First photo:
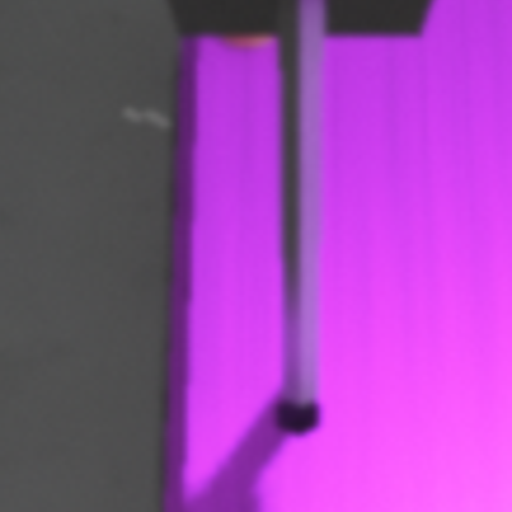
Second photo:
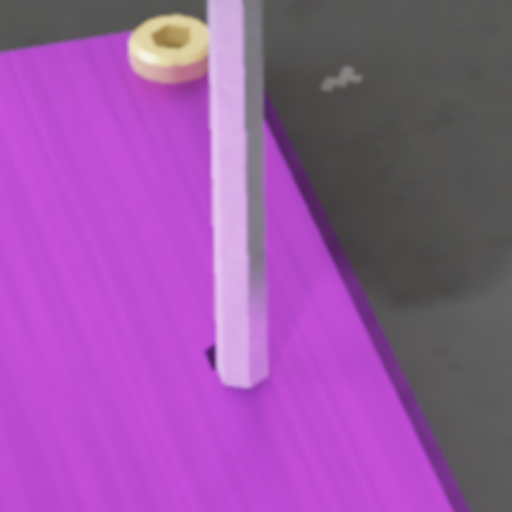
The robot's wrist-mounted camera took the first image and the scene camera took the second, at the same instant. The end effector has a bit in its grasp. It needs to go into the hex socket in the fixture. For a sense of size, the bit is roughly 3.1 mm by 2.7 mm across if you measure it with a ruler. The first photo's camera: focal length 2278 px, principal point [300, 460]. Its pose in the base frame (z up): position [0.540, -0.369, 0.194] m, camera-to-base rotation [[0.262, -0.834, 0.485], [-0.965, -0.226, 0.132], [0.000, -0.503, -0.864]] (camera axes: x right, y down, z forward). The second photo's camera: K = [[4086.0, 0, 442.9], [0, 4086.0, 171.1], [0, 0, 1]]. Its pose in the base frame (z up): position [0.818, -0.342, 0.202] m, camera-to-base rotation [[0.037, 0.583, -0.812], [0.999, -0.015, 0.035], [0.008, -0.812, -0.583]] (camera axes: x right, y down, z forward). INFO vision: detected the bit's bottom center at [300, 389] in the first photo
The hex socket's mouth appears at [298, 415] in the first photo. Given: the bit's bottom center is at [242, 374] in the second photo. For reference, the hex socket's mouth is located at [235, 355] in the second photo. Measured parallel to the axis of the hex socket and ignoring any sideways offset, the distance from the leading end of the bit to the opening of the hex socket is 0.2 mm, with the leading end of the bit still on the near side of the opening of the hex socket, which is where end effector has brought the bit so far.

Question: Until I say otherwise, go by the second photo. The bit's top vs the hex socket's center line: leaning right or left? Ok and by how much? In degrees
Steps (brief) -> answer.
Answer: Bottom at [242, 374]
20 mm back along its center line: [237, 102]
If it were straight, that would be at [235, 99]
The difference has a component of 1.4 px right
At about 17.61 px/mm, that's 1.4 / 17.61 = 0.1 mm
Its top leans asin(0.1 / 20) = 0° that way
So: 0°
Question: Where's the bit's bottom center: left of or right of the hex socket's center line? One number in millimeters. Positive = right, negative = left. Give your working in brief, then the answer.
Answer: Bottom at [242, 374], hex socket at [235, 355]
Gap along the axis ≈ 0.2 mm
Pushed straight in, it lands at [242, 376]
Its miss has a component of 6.9 px right
Scale that way ≈ 16.69 px/mm
Offset = 6.9 / 16.69 = 0.4 mm
So: 0.4
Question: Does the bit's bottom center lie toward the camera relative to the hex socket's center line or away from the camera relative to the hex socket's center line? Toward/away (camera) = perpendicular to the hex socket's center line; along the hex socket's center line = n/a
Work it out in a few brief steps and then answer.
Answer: The second photo: bottom at [242, 374], hex socket at [235, 355]
The first photo: bottom at [300, 389], hex socket at [298, 415]
Let g be the gap along the axis, d the offset away from the second photo's camera, and s the offset to the right in the second photo
s ≈ 0.4 mm
In the second photo it looks -1.2 mm out along the axis: 0.79 g + 0.62 d = -1.2
In the first photo it looks 1.9 mm out along the axis: 0.52 g - 0.83 d + 0.21 s = 1.9
Solving: g = 0.1 mm, d = -2.1 mm
So: Toward
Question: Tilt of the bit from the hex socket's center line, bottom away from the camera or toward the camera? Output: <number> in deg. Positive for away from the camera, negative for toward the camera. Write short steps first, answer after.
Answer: Bottom at [242, 374]
20 mm back along its center line: [237, 102]
If it were straight, that would be at [235, 99]
The difference has a component of 3.3 px toward the camera
At about 10.0 px/mm, that's 3.3 / 10.0 = 0.3 mm
Its top leans asin(0.3 / 20) = 1° that way, so its bottom points away from the camera
So: 1
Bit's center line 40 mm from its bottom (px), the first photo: [300, 23]
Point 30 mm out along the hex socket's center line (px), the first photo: [298, 166]
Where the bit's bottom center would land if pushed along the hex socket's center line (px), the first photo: [300, 391]
